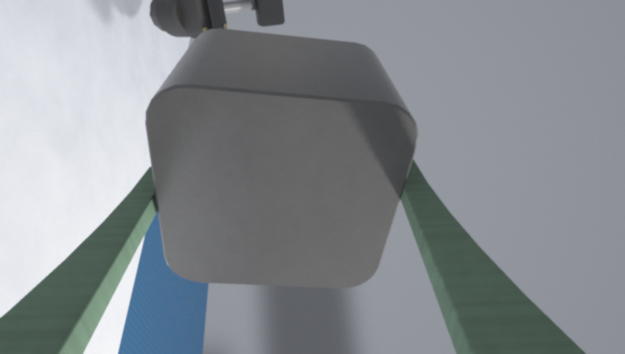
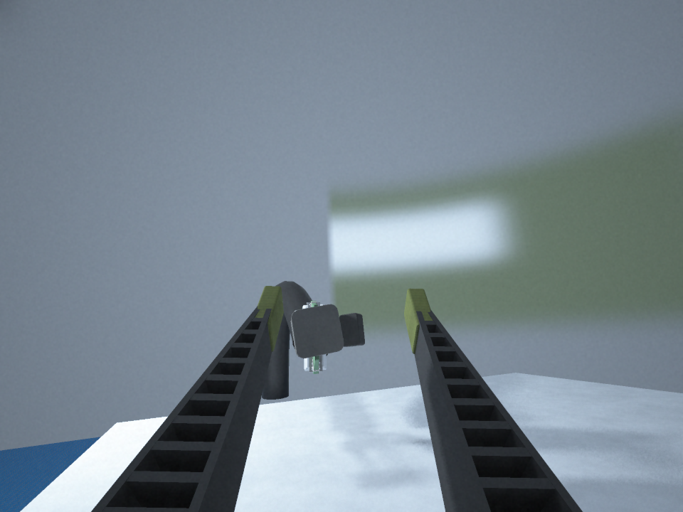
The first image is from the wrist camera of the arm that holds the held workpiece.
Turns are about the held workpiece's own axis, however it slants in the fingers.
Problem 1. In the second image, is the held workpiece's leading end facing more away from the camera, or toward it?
Toward

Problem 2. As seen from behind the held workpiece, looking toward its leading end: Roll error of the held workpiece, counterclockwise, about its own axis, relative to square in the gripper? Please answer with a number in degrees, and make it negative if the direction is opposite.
-8

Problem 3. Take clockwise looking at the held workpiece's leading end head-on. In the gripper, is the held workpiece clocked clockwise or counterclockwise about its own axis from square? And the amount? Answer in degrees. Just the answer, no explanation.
8° counterclockwise

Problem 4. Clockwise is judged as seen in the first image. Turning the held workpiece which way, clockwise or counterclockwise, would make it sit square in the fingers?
Counterclockwise
